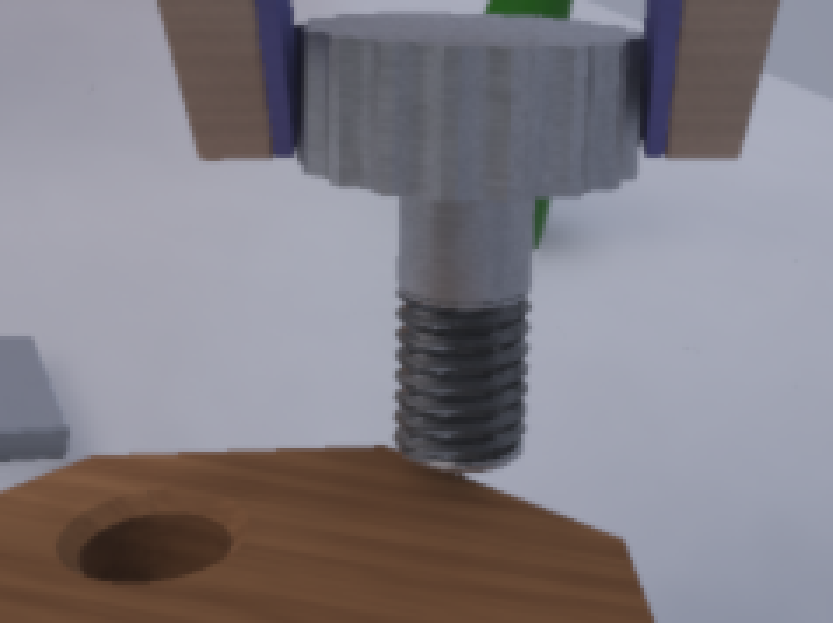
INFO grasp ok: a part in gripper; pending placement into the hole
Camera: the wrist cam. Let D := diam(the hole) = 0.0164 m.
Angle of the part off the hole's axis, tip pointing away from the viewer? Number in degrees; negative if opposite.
-1

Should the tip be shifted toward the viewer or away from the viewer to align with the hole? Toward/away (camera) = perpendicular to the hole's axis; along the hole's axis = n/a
toward

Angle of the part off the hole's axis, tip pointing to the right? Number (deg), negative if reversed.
-2

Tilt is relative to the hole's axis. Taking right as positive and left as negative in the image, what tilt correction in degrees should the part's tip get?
2°

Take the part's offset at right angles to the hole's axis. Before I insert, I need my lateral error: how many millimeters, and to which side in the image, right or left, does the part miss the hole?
35 mm, right

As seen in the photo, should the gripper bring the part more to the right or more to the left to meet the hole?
It should bring it more to the left.

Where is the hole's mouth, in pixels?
(154, 532)

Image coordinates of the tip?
(459, 447)

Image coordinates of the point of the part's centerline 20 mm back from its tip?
(464, 287)

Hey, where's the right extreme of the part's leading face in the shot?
(519, 445)

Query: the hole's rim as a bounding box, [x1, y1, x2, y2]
[76, 496, 230, 572]

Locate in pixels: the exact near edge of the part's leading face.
(467, 473)

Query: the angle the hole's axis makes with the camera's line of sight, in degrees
62

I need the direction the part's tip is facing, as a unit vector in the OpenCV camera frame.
[-0.03, 0.97, 0.25]

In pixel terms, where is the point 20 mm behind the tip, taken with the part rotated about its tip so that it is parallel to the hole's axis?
(459, 288)
